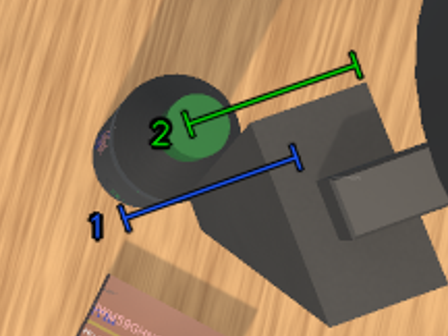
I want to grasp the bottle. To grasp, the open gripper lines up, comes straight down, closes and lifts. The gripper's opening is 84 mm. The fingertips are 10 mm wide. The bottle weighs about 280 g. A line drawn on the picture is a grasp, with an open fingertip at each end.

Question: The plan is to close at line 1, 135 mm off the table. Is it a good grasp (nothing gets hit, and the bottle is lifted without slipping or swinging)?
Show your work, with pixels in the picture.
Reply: Open fingertips: [124, 218] and [296, 157]
Way in: clear.
Between the pads: nothing. They close 9 mm to the side of it.
Answer: No
